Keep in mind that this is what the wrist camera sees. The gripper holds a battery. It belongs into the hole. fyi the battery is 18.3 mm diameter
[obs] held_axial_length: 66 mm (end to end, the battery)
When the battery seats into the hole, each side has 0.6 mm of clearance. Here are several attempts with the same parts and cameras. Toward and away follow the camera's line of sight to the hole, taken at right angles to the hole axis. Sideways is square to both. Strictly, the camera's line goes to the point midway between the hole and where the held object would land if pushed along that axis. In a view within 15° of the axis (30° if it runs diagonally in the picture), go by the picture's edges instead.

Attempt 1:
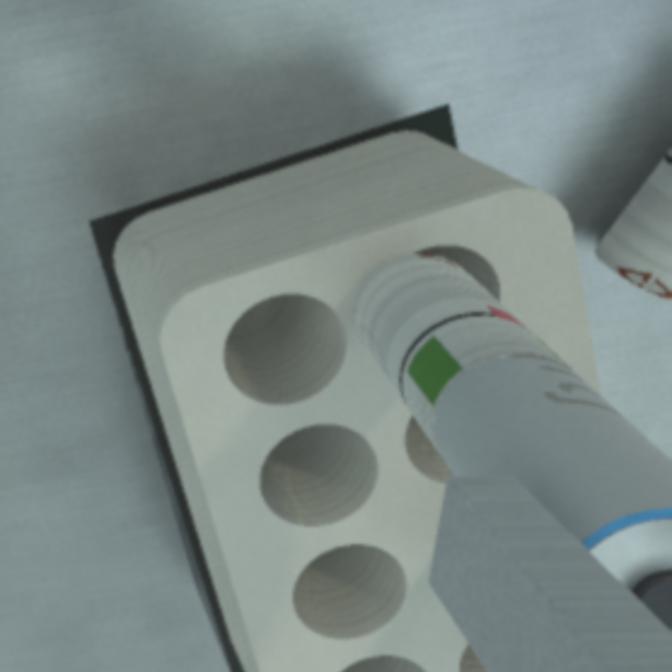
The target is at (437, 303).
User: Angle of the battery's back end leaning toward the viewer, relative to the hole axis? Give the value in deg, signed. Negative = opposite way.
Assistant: 7
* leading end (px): (414, 308)
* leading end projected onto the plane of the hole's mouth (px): (407, 303)

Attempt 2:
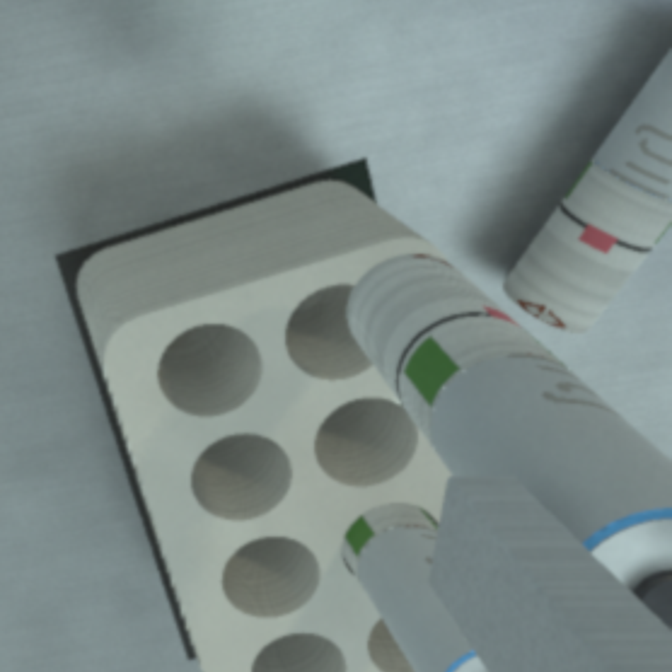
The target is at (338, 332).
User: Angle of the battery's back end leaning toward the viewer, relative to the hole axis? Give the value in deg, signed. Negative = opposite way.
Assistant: 5
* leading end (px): (408, 308)
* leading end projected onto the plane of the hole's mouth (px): (338, 246)

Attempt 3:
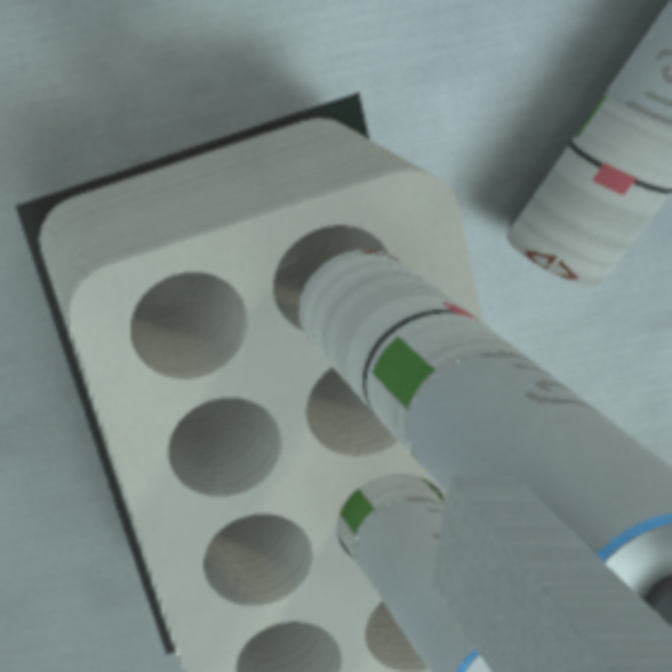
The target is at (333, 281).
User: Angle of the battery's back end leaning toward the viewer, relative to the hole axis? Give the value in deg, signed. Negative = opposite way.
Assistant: 0
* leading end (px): (357, 303)
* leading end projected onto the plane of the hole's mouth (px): (333, 281)

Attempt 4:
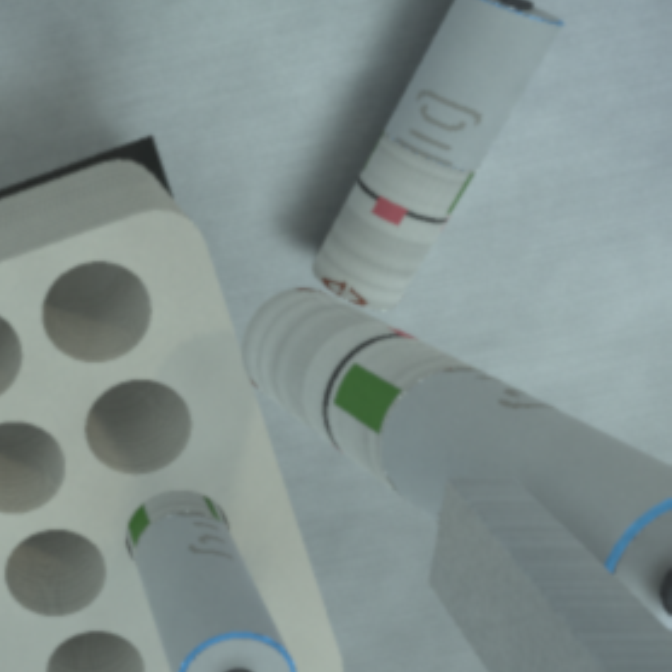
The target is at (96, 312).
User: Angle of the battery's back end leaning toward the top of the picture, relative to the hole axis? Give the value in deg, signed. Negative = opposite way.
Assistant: 5
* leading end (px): (294, 343)
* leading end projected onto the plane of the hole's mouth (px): (250, 291)

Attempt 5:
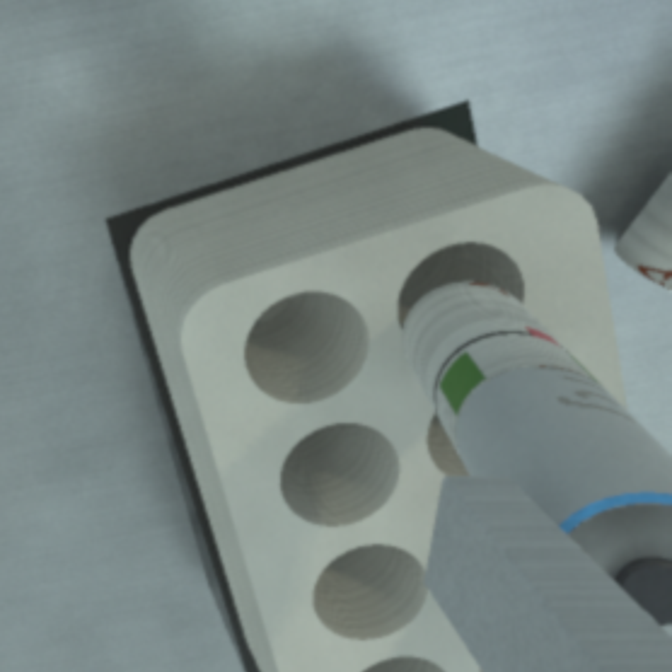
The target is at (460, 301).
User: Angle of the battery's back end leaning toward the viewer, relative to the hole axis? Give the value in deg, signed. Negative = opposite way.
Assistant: 16
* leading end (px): (467, 338)
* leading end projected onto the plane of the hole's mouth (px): (457, 331)
